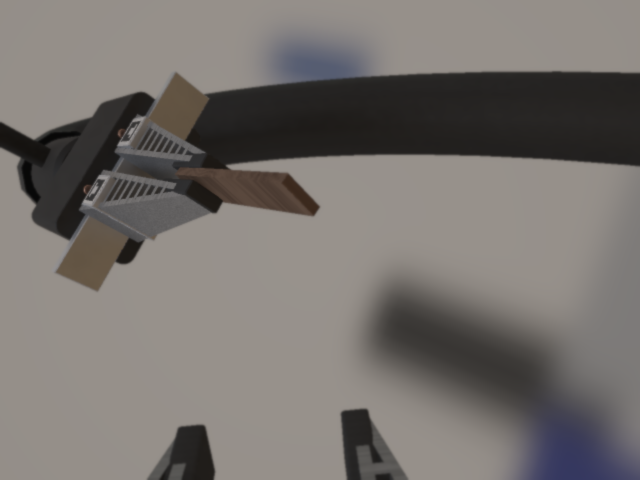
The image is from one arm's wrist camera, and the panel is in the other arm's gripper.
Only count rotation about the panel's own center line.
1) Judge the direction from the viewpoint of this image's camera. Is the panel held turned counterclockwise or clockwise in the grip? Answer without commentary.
clockwise
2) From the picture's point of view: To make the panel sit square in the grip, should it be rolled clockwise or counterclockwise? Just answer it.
counterclockwise
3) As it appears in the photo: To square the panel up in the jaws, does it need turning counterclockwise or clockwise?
counterclockwise
